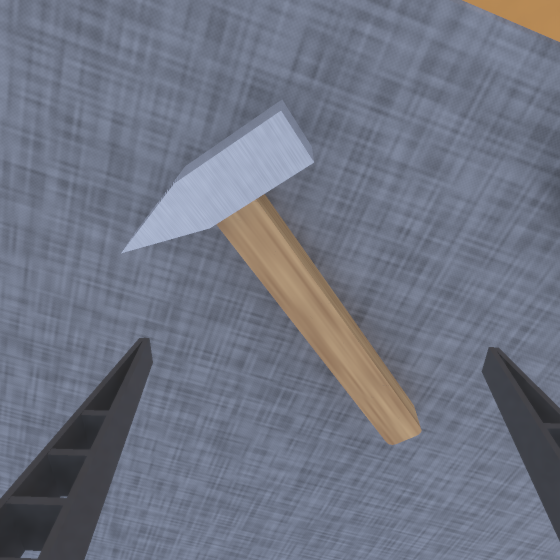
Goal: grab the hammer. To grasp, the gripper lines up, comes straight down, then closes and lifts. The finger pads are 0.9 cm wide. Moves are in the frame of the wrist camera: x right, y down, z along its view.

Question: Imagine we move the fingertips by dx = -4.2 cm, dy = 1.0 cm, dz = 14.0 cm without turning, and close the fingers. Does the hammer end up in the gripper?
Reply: No.

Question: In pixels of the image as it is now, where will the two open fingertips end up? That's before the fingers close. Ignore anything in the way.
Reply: [142, 332] and [309, 336]

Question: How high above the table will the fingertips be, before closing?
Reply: 1.4 cm
